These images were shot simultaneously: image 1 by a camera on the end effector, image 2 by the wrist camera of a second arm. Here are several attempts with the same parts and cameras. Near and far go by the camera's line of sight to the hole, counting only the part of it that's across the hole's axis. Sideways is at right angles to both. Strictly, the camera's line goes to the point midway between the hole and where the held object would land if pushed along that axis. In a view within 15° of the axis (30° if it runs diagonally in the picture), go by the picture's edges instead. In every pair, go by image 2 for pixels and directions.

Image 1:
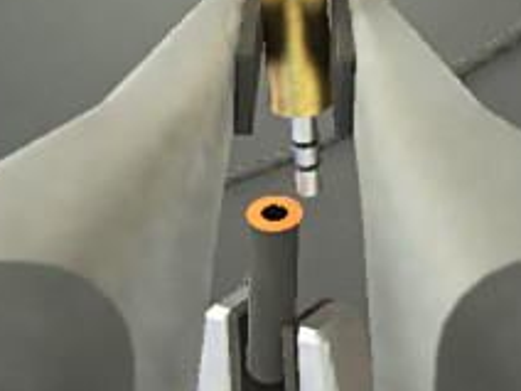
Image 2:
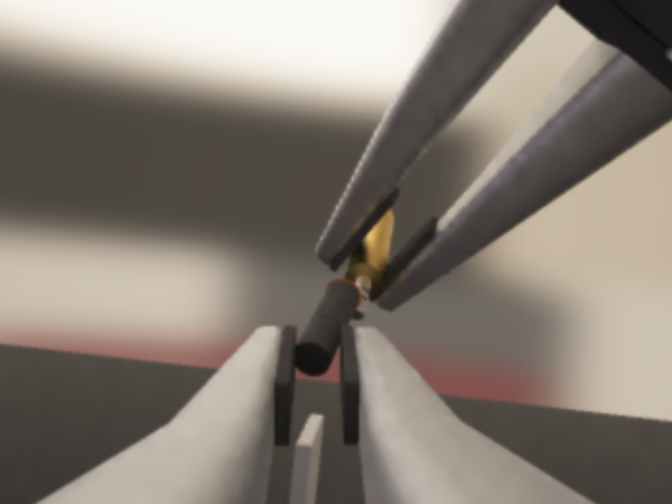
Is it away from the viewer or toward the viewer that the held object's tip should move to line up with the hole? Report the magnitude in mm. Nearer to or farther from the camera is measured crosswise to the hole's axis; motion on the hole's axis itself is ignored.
4 mm toward

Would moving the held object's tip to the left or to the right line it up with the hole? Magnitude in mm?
4 mm left

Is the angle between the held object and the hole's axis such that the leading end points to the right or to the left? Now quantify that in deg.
6° right

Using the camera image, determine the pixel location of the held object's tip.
(356, 314)

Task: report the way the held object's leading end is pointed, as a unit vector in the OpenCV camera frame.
[-0.11, 0.37, -0.92]

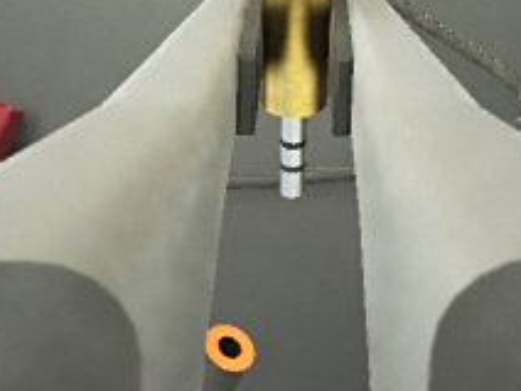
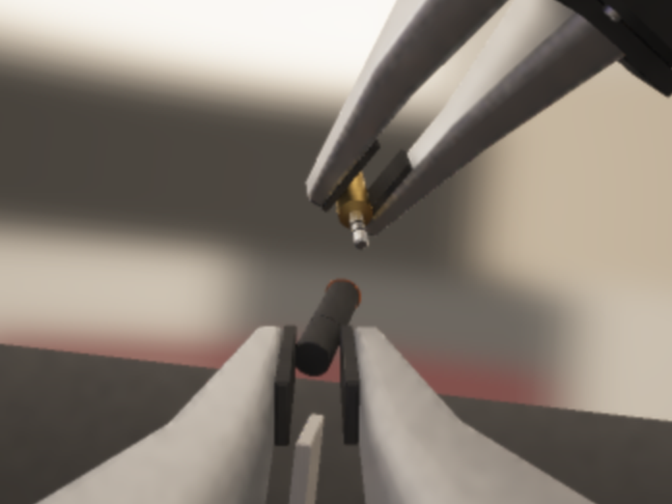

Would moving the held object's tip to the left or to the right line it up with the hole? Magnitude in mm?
1 mm right

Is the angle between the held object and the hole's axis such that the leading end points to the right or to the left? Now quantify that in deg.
21° right

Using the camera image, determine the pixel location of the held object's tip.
(362, 244)

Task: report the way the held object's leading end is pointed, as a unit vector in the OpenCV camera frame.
[0.13, 0.49, -0.86]

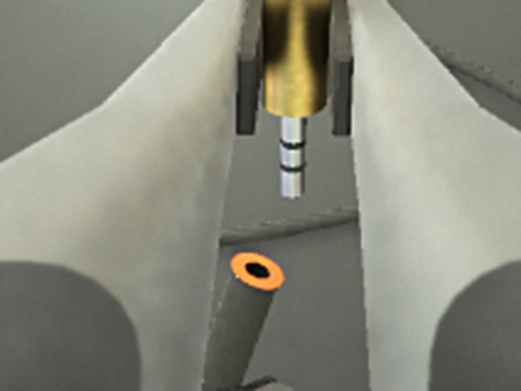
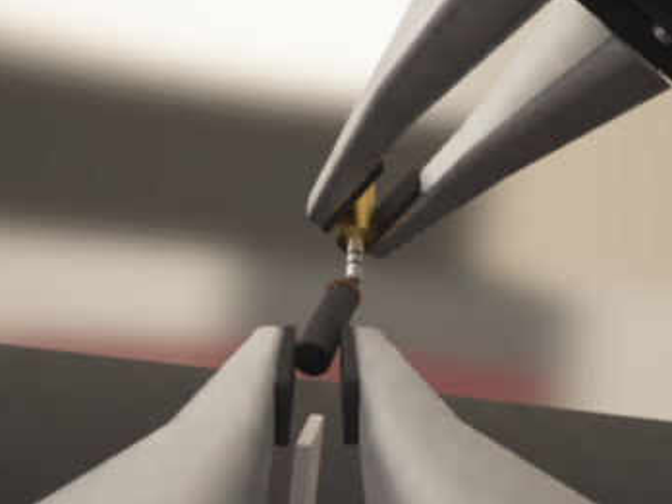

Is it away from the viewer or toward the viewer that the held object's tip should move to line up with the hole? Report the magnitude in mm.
2 mm toward

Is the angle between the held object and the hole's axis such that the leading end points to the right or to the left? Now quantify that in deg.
16° right

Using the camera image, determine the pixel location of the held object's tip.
(353, 281)

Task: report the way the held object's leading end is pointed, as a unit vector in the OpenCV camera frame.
[-0.01, 0.57, -0.82]

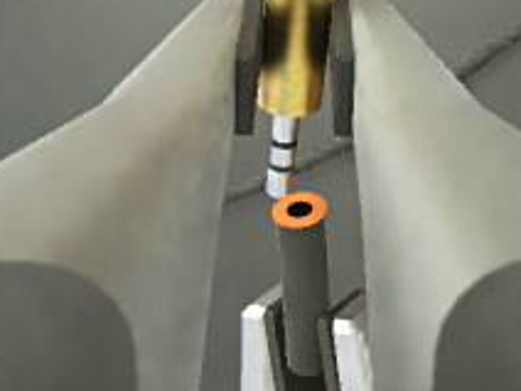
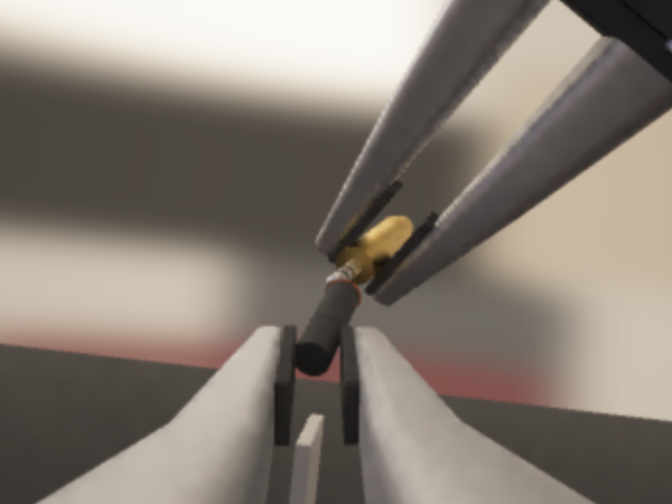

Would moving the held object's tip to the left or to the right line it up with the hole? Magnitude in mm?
3 mm right

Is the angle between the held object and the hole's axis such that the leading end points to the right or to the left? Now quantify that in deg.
10° left

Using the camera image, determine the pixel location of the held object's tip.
(332, 285)

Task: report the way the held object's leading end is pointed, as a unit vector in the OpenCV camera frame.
[-0.32, 0.18, -0.93]

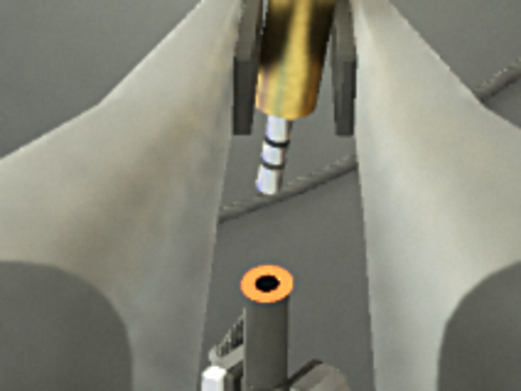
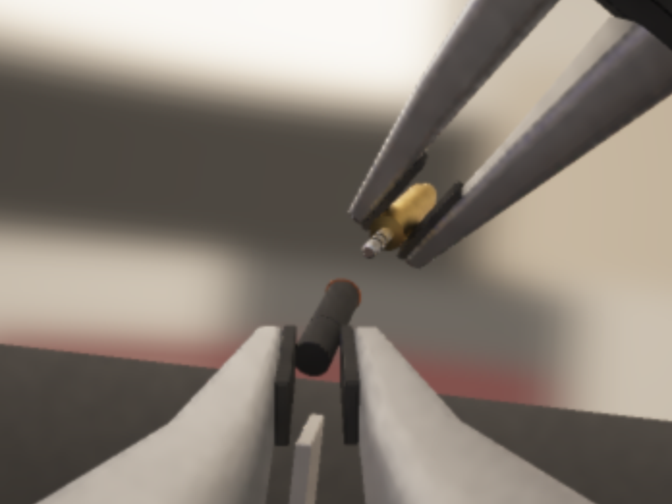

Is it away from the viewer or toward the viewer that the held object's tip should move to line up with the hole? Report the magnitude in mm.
3 mm away

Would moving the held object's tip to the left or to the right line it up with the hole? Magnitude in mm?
1 mm left

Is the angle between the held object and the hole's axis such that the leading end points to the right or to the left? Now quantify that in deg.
8° left

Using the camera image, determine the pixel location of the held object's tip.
(368, 252)

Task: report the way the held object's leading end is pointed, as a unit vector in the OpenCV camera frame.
[-0.33, 0.25, -0.91]

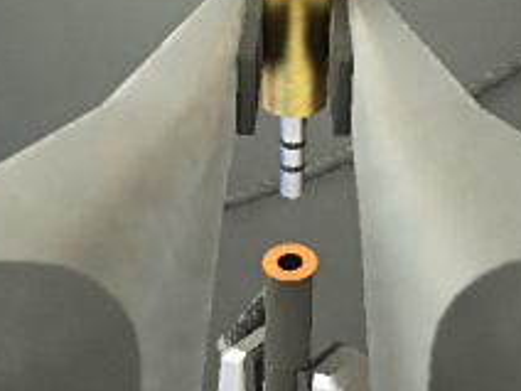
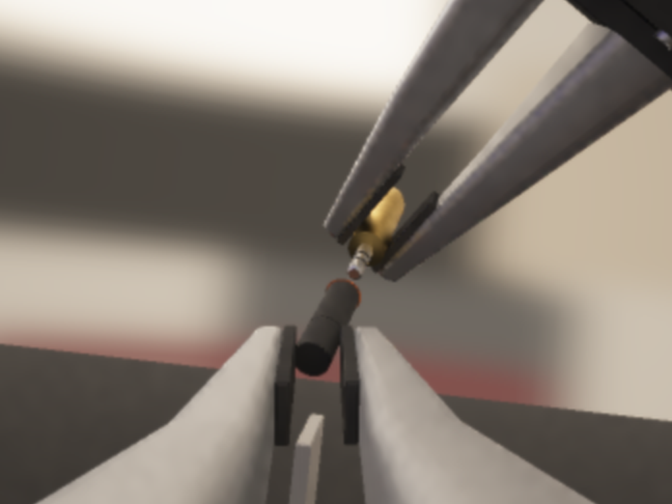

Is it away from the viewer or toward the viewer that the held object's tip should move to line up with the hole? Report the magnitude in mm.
0 mm

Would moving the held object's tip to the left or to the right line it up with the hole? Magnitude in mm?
0 mm

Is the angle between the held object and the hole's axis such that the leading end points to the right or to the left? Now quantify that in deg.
0°

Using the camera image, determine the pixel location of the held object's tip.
(354, 273)

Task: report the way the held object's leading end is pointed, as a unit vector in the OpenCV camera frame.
[-0.19, 0.30, -0.93]
